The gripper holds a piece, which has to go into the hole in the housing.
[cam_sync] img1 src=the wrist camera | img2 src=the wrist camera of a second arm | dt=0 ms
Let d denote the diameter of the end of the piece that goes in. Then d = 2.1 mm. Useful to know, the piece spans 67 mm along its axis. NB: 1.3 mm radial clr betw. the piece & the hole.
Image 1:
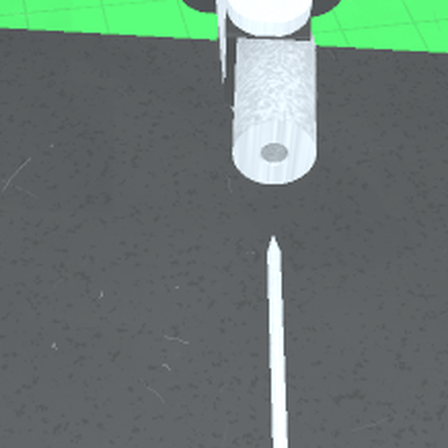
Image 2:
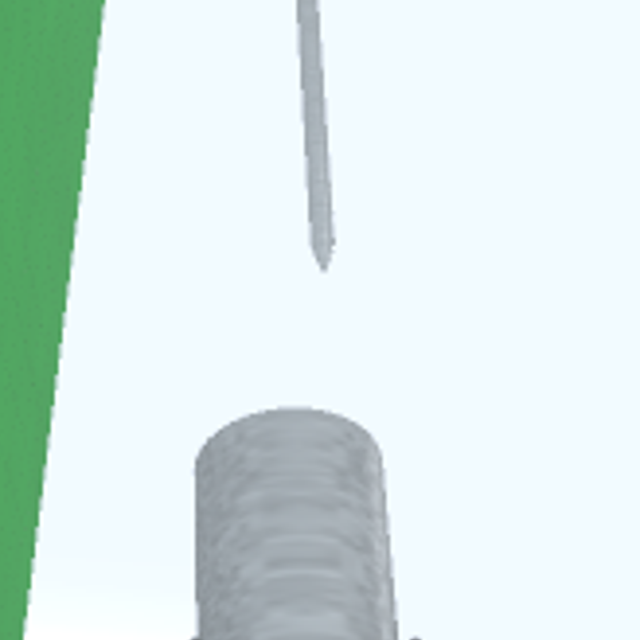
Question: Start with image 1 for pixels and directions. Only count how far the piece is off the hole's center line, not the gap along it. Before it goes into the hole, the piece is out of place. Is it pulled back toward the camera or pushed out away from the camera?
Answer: Pulled back
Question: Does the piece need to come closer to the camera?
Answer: No.
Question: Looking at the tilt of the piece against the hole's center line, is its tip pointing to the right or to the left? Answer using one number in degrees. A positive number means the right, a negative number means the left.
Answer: -2.1
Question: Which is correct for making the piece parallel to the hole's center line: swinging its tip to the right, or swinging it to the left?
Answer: Right
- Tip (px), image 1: (273, 237)
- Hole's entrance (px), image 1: (274, 154)
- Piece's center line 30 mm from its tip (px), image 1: (278, 399)
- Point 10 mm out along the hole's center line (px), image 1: (273, 199)
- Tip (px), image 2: (324, 272)
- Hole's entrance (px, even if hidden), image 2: (288, 469)
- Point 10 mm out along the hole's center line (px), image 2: (283, 372)
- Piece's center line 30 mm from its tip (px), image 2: (309, 31)
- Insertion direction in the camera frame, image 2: [0.00, 0.86, -0.51]
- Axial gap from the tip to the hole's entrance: 21 mm
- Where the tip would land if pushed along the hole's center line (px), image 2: (339, 471)
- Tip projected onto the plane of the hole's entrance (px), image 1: (274, 136)
